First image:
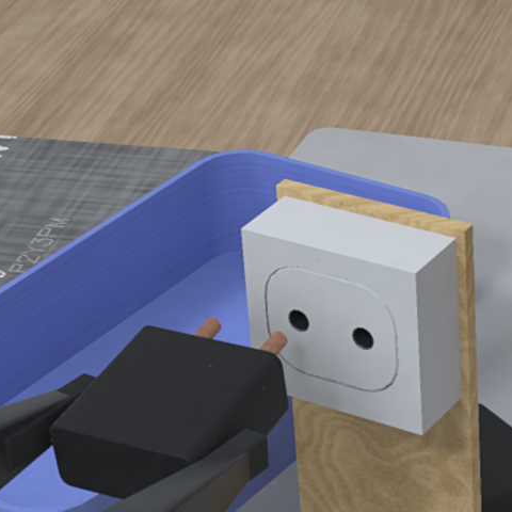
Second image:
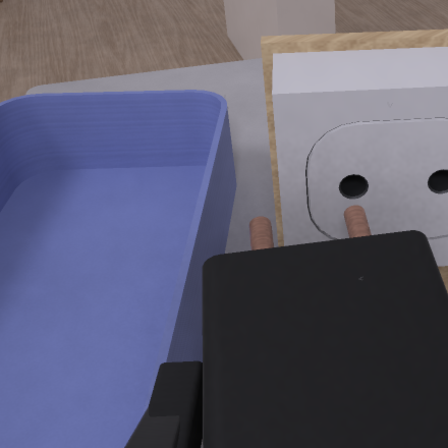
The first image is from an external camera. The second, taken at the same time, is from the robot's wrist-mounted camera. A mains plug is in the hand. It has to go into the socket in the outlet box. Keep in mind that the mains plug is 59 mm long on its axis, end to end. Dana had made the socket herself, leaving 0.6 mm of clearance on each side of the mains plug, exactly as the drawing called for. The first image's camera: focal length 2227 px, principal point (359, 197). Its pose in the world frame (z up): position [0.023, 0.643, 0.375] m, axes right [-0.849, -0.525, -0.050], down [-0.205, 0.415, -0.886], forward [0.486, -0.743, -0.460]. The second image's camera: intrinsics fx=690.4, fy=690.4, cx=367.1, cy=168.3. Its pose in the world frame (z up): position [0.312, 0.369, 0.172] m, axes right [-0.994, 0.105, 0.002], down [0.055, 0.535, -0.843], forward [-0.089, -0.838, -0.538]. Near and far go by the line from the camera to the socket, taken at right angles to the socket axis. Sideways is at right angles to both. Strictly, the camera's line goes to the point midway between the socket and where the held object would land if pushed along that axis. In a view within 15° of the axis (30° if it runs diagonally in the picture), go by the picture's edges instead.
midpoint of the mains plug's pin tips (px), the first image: (247, 330)
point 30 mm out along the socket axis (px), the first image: (263, 387)
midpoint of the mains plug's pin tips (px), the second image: (307, 217)
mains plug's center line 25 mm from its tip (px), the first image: (198, 387)
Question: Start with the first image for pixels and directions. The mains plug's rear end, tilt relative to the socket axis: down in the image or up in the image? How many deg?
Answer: 7 degrees down
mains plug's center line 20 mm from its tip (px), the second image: (320, 291)
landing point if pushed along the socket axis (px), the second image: (306, 194)
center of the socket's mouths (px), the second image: (398, 184)
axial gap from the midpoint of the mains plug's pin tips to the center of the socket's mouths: 8.2 mm
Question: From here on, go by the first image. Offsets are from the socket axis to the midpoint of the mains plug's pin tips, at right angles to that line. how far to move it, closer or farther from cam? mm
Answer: closer, 14.6 mm
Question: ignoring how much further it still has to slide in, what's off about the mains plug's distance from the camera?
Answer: it's too far
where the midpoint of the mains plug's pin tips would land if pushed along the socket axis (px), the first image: (265, 315)
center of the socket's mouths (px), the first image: (330, 329)
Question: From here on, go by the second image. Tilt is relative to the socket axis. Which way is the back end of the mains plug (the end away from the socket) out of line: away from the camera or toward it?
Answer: Away from the camera
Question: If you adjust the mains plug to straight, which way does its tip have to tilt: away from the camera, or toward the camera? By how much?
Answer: Away from the camera, 6 degrees
